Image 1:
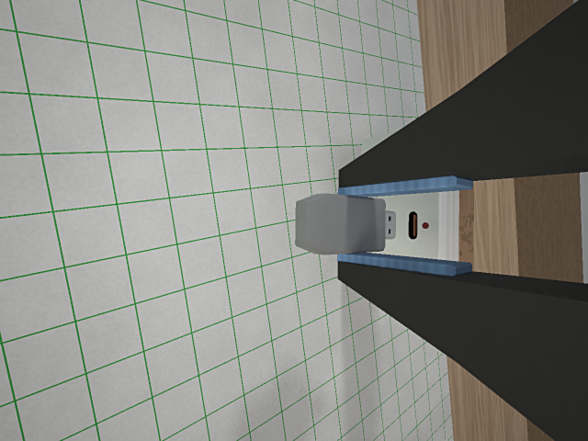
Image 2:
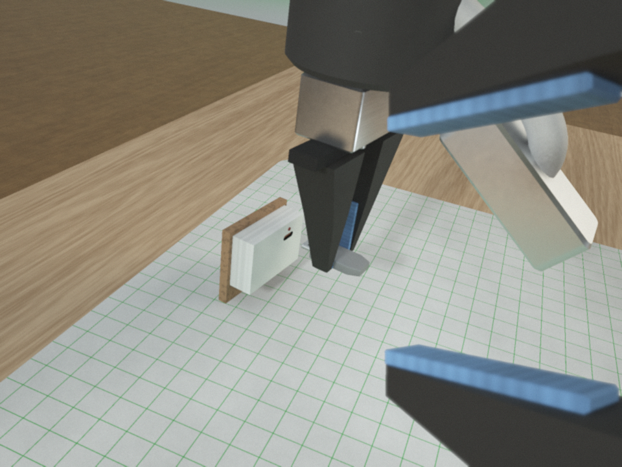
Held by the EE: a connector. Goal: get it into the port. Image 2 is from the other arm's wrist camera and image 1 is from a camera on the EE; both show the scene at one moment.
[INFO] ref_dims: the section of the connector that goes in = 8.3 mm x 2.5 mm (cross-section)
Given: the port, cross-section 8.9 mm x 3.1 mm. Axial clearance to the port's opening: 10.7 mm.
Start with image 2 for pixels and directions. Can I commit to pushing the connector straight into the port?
Yes. It's lined up and straight, so slide it straight in.
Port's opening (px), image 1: [412, 225]
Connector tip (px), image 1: [392, 225]
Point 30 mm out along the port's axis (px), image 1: [348, 224]
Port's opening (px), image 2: [288, 235]
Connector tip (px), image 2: [305, 243]
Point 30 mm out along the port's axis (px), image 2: [336, 257]
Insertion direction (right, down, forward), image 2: [-0.84, -0.36, 0.40]
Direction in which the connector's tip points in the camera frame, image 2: [-0.84, -0.36, 0.40]
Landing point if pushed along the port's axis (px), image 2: [288, 235]
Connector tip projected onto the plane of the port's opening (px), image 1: [412, 225]
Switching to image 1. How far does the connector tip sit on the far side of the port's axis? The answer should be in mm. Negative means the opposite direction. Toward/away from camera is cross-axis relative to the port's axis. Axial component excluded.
0.0
